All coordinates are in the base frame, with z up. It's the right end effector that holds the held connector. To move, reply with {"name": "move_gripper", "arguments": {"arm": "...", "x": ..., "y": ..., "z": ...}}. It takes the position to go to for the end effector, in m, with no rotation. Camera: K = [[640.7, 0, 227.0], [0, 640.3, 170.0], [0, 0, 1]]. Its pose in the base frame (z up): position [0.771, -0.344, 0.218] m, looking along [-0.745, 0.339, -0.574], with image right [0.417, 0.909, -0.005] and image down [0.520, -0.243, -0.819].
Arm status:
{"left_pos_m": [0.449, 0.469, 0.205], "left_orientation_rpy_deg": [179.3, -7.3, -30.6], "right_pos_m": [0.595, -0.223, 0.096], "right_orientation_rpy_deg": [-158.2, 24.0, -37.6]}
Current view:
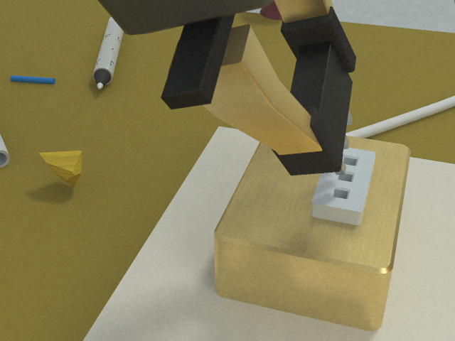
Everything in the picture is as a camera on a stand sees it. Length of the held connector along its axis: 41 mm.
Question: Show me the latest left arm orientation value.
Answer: [179.3, -7.3, -30.6]
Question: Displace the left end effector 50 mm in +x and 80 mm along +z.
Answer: {"name": "move_gripper", "arguments": {"arm": "left", "x": 0.499, "y": 0.469, "z": 0.285}}
